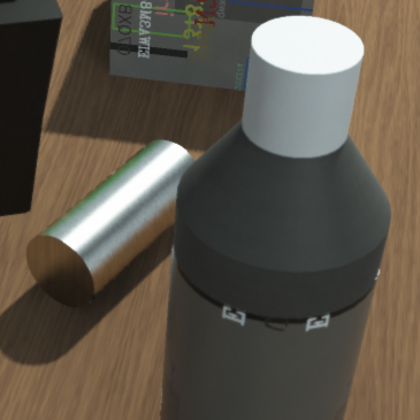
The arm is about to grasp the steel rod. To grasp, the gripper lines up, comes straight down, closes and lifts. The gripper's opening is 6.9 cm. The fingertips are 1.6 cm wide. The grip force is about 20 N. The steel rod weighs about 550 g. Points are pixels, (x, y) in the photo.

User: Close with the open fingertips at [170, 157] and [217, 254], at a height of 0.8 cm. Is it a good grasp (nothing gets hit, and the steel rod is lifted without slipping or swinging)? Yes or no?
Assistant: No
